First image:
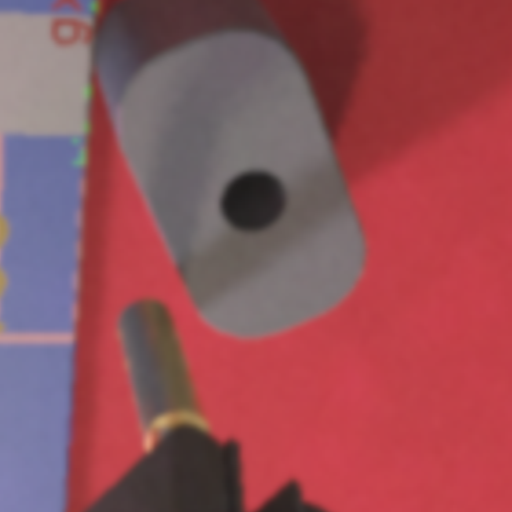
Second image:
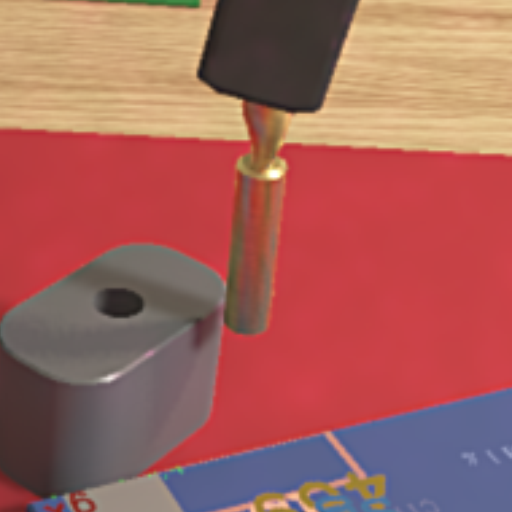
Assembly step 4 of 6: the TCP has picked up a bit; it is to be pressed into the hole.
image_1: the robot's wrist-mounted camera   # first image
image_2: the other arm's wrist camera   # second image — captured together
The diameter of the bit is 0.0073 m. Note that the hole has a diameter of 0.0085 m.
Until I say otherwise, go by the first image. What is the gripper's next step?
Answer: Tilt the bit's tail end 3 degrees away from the viewer, pivoting on its leading end. Shift the bit 17.9 mm to the right and 10.5 mm toward the viewer. Then push it straight in.
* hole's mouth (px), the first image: (253, 201)
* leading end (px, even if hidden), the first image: (145, 321)
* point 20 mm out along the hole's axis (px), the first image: (289, 276)
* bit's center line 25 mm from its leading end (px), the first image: (172, 419)
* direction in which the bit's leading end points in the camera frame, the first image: [-0.13, -0.45, 0.89]
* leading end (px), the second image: (246, 324)
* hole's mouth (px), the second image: (118, 302)
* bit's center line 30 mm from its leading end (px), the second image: (261, 163)
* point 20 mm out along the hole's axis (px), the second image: (127, 196)
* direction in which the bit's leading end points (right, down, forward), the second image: [0.01, 0.81, 0.59]
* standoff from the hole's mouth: 0.3 mm
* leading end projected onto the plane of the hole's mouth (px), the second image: (245, 326)
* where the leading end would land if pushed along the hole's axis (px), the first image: (144, 320)
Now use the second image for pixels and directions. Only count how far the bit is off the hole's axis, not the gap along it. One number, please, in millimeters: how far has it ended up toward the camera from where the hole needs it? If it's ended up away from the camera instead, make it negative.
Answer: +2.4 mm
